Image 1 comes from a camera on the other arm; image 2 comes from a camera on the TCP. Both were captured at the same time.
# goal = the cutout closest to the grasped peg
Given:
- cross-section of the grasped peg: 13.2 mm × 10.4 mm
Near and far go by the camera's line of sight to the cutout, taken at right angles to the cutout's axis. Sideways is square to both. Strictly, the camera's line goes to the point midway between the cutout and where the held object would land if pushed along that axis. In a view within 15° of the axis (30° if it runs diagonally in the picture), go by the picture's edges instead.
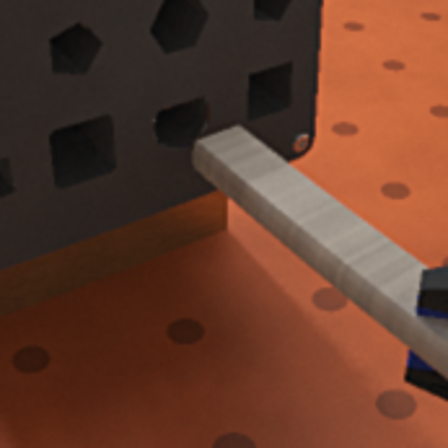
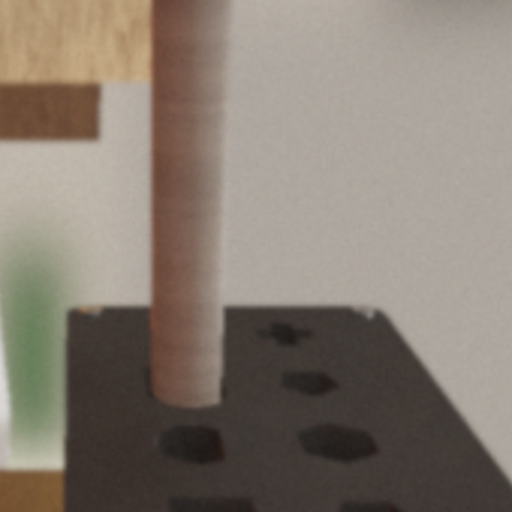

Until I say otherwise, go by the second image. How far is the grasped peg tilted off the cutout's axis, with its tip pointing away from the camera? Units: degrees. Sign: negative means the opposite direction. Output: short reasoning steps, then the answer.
If it were straight, the grasped peg would be seen about 65° from end-on
It's seen about 63° from end-on
Its back end leans 65 - 63 = 2° towards the camera, so its tip points away from the camera
So: 2
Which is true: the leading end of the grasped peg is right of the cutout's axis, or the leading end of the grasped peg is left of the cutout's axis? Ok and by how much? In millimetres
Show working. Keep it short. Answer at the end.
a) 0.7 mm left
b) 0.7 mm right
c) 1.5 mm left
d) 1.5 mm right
Tip at (192, 387), cutout at (197, 442)
Gap along the axis ≈ 11.3 mm
Pushed straight in, it lands at (188, 448)
Its miss has a component of 8.9 px left
Scale that way ≈ 5.97 px/mm
Offset = 8.9 / 5.97 = 1.5 mm
So: c
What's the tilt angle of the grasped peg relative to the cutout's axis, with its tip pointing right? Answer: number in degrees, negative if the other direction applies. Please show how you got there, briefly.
Tip at (192, 387)
50 mm back along its center line: (198, 65)
If it were straight, that would be at (212, 63)
The difference has a component of 13.8 px left
At about 7.28 px/mm, that's 13.8 / 7.28 = 1.9 mm
Its back end leans asin(1.9 / 50) = 2° that way, so its tip points right
So: 2
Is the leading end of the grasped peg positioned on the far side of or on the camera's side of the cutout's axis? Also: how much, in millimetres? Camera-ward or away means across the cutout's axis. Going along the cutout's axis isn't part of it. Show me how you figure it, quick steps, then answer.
The second image: tip at (192, 387), cutout at (197, 442)
The first image: tip at (218, 147), cutout at (182, 120)
Let g be the gap along the axis, d the offset away from the second image's camera, and s the offset to the right in the second image
s ≈ -1.5 mm
In the second image it looks 8.8 mm out along the axis: 0.88 g + 0.47 d = 8.8
In the first image it looks 9.6 mm out along the axis: 0.67 g - 0.55 d - 0.5 s = 9.6
Solving: g = 11.3 mm, d = -2.4 mm
So: 2.4 mm to the camera's side
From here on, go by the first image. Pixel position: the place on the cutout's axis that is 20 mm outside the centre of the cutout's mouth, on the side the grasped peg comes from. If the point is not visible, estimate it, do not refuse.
(232, 162)
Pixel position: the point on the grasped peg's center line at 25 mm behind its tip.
(292, 208)
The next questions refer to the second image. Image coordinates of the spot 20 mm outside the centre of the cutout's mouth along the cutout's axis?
(205, 333)
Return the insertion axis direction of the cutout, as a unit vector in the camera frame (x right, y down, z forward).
[0.00, 0.88, 0.48]
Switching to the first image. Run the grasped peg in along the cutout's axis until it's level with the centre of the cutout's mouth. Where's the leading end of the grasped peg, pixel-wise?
(190, 124)
